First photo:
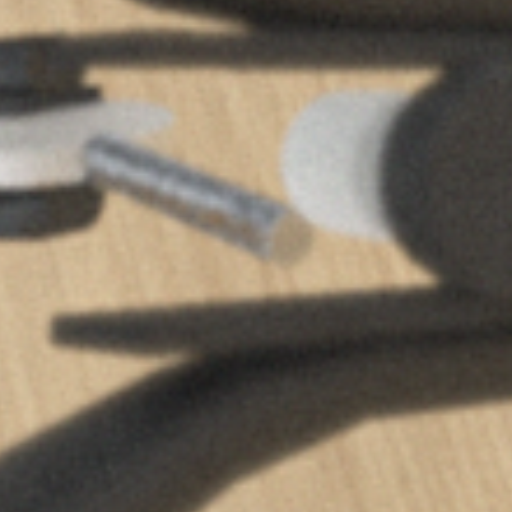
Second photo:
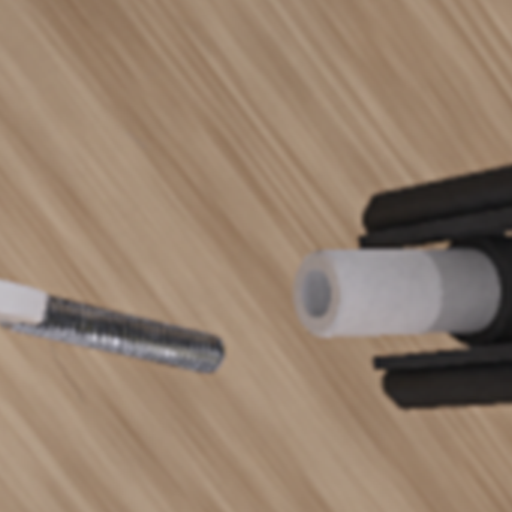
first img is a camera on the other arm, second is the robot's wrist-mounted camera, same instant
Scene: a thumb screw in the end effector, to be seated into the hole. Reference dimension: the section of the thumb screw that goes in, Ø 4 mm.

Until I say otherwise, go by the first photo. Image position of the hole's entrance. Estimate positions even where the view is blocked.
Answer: (346, 161)
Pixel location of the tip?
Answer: (292, 239)
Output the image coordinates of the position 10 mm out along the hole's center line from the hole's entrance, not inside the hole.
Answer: (287, 154)
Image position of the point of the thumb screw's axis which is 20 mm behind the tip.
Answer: (130, 170)
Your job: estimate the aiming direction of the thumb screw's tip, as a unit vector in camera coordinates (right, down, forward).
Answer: [0.66, 0.21, -0.72]
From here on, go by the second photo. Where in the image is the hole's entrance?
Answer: (316, 293)
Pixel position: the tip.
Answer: (211, 354)
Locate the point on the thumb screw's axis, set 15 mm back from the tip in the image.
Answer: (89, 326)
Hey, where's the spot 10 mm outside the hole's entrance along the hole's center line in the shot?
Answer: (225, 295)
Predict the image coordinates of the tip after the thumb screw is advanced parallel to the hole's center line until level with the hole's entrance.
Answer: (315, 350)
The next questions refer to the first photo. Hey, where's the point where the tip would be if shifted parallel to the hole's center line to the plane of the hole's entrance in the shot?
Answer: (360, 254)
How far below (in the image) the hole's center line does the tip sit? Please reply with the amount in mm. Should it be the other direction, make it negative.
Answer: 5.3
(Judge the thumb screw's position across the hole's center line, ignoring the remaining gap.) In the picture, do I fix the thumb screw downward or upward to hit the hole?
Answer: Fix it upward in the picture.
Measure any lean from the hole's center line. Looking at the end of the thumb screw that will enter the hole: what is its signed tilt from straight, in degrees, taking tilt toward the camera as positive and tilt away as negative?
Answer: -16°
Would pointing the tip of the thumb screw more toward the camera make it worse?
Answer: No
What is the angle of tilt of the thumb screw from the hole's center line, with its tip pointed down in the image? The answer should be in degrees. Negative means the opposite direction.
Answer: 8
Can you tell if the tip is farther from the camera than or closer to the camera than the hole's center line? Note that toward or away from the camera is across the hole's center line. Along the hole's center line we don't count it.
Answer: Farther
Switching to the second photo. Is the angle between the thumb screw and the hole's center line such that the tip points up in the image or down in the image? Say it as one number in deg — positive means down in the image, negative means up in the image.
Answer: 11
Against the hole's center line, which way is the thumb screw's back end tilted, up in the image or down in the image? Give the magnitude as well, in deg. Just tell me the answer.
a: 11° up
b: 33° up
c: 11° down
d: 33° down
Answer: a
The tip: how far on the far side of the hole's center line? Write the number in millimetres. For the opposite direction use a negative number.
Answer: 0.4
